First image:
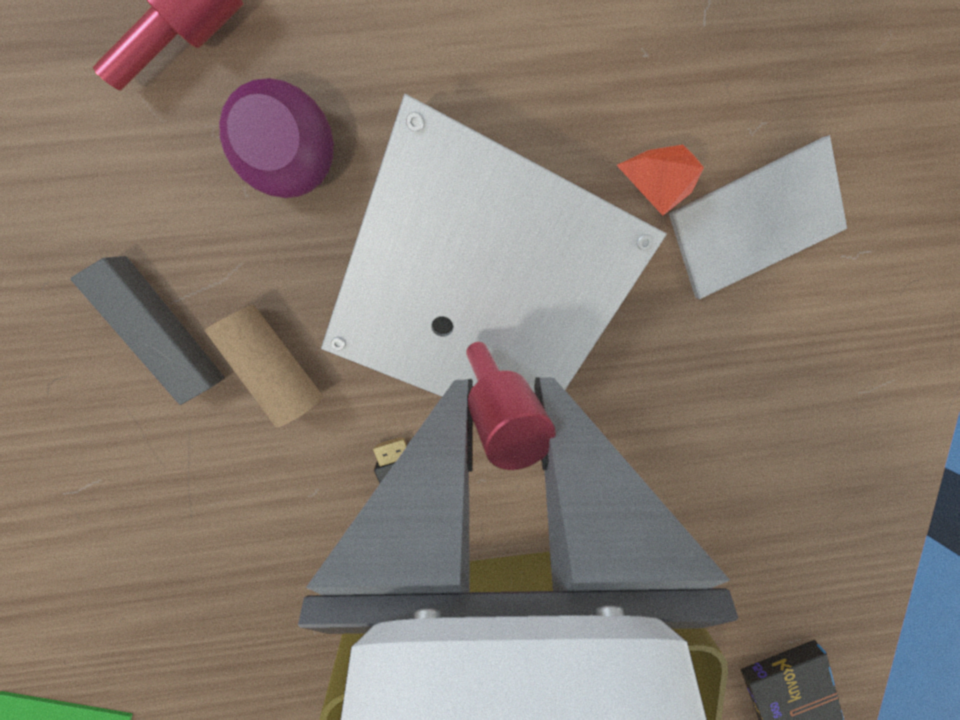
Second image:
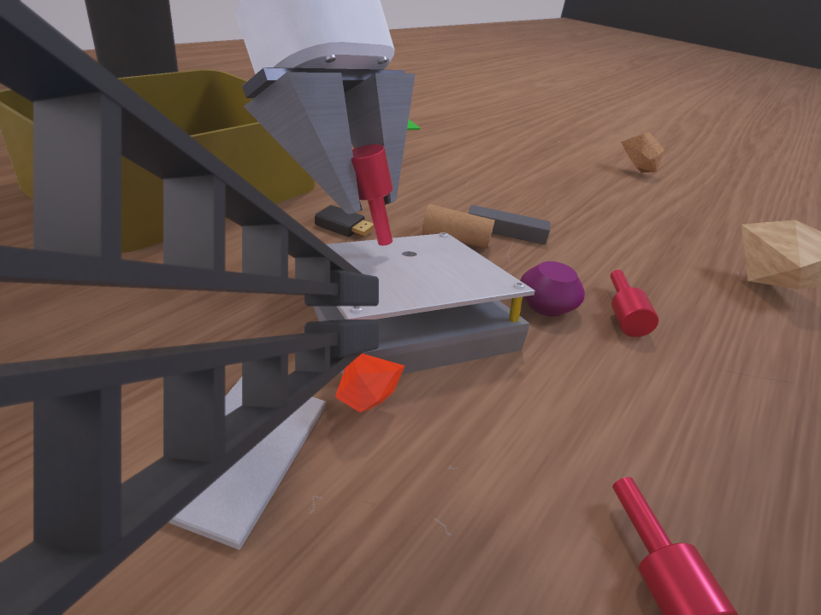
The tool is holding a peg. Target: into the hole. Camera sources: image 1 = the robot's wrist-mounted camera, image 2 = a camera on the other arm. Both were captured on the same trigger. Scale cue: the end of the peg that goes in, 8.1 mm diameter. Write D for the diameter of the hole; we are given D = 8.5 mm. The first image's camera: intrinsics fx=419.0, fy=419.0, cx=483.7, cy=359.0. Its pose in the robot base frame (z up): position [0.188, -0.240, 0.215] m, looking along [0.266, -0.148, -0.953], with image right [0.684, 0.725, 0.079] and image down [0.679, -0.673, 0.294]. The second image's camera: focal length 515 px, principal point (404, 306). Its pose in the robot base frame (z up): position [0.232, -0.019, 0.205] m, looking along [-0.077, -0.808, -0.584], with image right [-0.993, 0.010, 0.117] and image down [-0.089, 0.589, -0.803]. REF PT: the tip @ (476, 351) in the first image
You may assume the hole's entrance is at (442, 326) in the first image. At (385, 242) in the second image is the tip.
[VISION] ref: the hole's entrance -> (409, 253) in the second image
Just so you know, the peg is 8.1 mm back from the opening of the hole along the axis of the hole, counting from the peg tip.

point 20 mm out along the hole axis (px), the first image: (436, 350)
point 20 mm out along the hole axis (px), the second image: (411, 218)
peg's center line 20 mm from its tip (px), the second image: (377, 207)
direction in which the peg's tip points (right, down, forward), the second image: [0.18, 0.81, 0.55]
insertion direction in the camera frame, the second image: [-0.04, 0.90, 0.44]
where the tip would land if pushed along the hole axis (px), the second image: (384, 256)
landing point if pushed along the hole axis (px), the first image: (477, 342)

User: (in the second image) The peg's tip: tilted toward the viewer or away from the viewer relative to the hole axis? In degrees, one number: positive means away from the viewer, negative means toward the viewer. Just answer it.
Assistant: +8.2

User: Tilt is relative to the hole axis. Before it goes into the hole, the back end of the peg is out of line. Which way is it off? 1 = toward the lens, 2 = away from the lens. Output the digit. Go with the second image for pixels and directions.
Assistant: 1

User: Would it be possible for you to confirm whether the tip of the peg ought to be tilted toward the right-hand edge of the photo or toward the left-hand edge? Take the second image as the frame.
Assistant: It ought to be tilted toward the left-hand edge.

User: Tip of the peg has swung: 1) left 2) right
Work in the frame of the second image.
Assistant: 2

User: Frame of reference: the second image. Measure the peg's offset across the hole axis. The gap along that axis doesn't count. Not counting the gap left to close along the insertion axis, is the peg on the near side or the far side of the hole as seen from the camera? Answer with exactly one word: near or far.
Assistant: near

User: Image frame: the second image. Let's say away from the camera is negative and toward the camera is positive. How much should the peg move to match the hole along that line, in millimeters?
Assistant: -5.4 mm

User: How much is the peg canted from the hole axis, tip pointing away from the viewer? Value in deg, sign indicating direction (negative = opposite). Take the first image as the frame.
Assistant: -2.2

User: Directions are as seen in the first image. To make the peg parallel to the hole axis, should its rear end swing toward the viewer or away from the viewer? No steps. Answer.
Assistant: toward
